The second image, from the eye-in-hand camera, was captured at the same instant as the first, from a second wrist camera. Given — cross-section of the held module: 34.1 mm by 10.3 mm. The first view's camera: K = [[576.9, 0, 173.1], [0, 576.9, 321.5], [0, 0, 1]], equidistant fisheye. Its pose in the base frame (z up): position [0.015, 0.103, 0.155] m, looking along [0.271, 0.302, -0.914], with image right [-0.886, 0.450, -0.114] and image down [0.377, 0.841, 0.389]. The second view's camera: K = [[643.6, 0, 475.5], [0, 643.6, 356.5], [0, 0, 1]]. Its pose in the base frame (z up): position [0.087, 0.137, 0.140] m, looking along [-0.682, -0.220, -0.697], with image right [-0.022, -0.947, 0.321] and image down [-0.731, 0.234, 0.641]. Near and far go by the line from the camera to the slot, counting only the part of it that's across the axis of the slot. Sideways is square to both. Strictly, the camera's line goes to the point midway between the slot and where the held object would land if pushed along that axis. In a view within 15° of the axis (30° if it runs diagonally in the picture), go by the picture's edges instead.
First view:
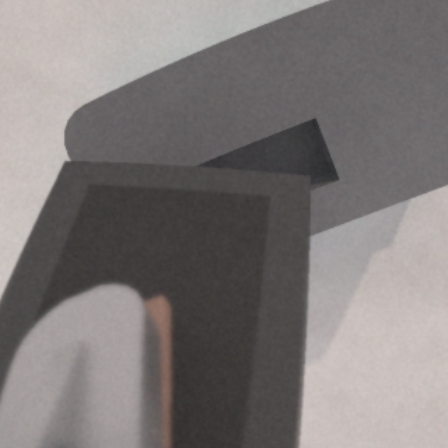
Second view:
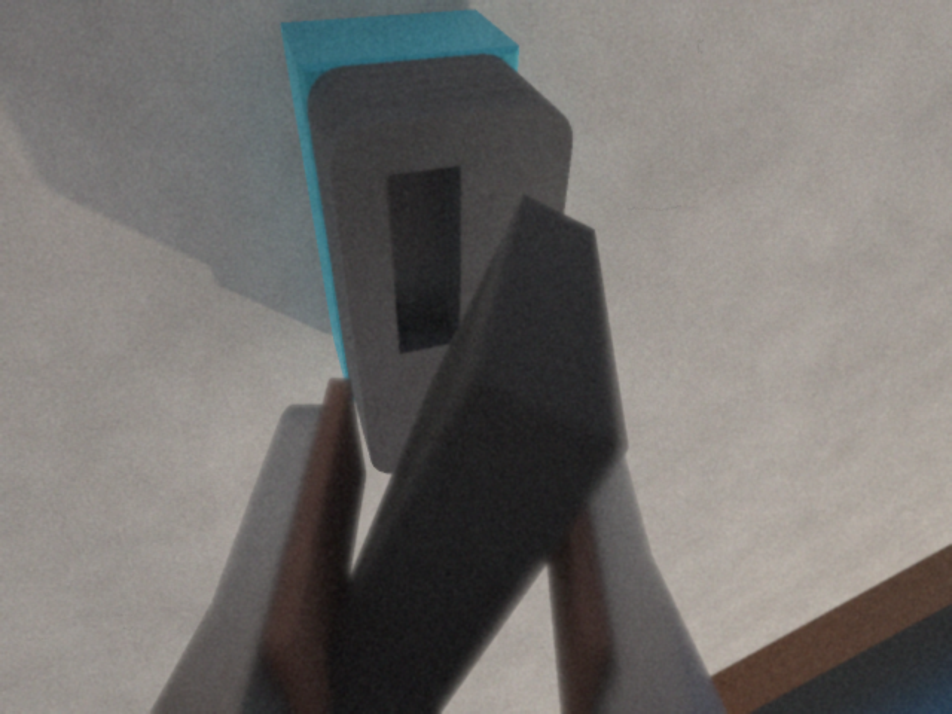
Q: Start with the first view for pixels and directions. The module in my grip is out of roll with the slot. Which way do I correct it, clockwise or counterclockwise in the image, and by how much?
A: Counterclockwise, by 25°.
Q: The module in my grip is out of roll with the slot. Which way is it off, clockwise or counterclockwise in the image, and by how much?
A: Clockwise, by 25°.
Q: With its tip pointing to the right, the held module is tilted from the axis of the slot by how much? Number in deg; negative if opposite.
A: 4
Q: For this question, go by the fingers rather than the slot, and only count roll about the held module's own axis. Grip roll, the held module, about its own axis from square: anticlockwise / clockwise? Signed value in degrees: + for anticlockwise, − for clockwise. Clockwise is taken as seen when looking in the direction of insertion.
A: -25
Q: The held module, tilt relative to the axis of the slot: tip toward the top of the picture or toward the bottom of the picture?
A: up
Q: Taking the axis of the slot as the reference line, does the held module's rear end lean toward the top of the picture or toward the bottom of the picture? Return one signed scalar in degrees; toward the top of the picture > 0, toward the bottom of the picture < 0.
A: -30
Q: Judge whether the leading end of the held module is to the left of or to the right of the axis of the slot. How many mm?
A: 7 mm left
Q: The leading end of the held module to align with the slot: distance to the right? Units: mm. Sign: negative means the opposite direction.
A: 7
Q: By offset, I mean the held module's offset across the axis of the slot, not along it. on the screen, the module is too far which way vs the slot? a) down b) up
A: b
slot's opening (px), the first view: (235, 185)
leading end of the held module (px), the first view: (186, 194)
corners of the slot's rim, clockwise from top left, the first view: (132, 193), (315, 117), (339, 179), (159, 250)
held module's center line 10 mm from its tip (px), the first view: (173, 244)
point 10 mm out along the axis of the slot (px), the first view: (234, 195)
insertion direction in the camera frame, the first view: [0.11, -0.39, 0.91]
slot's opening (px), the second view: (427, 269)
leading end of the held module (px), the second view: (502, 319)
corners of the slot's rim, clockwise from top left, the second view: (385, 175), (461, 165), (460, 341), (399, 354)
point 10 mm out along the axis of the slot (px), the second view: (444, 303)
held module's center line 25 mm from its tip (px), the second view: (481, 408)
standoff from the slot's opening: 23 mm
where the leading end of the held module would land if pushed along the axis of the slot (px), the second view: (454, 237)
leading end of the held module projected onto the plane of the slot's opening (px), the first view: (197, 171)
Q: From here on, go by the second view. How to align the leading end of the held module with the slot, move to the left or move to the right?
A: left
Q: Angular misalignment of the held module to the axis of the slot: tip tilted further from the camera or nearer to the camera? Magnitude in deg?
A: 26° further
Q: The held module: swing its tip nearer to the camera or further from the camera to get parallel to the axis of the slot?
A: nearer
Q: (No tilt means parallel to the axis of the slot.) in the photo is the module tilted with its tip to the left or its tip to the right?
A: right
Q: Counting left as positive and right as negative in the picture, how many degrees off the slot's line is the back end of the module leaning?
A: 17°
